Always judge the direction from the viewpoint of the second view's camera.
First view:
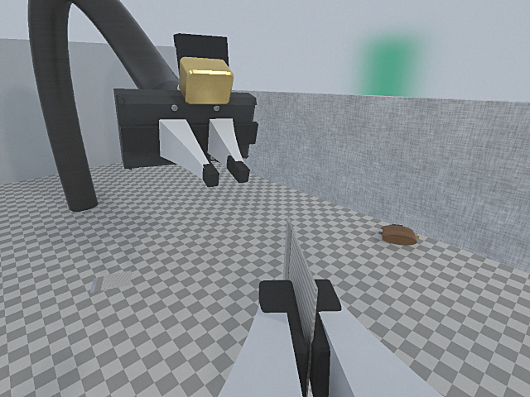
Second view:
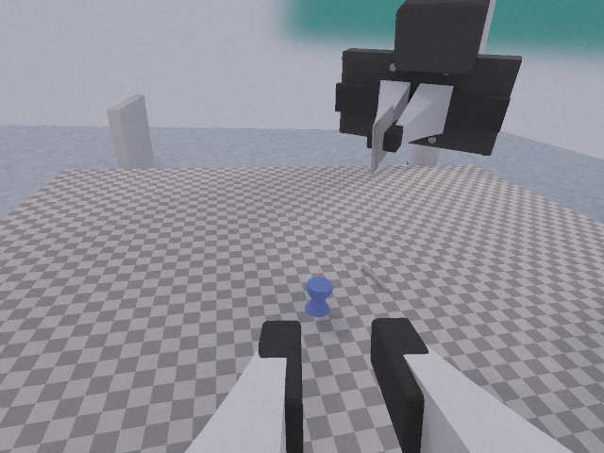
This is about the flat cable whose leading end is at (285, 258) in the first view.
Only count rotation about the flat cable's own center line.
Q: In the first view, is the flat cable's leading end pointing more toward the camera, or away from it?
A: away
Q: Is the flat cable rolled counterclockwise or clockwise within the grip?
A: counterclockwise
